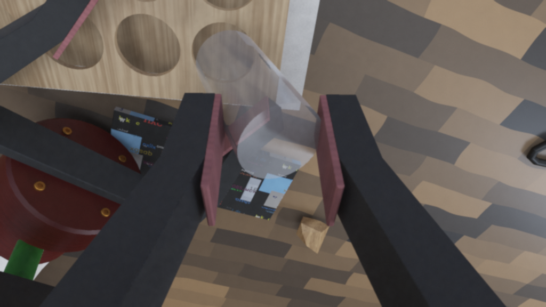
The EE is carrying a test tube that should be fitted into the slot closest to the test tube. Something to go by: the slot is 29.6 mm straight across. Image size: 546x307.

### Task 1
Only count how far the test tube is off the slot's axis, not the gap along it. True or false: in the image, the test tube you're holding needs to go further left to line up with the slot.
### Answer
True

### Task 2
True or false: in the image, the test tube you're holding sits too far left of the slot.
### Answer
False

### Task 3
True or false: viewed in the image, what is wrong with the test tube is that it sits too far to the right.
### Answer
True

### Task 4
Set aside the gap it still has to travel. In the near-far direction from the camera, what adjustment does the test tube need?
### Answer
Move it farther from the camera.

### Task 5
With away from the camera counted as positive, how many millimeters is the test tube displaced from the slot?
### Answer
-5 mm

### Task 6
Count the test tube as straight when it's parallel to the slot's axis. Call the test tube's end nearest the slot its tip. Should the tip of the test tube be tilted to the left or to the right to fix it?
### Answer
The tip should be tilted to the right.

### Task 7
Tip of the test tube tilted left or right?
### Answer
Left
